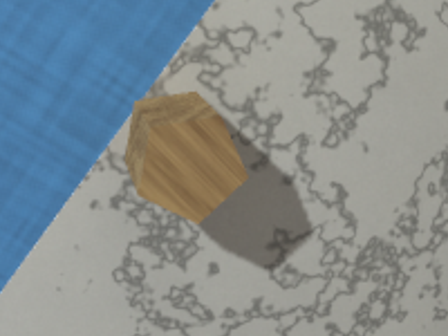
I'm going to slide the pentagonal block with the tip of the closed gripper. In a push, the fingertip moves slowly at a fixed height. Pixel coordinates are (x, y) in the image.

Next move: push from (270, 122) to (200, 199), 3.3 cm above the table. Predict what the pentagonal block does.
It slides, and turns clockwise by about 45° (seen from above).
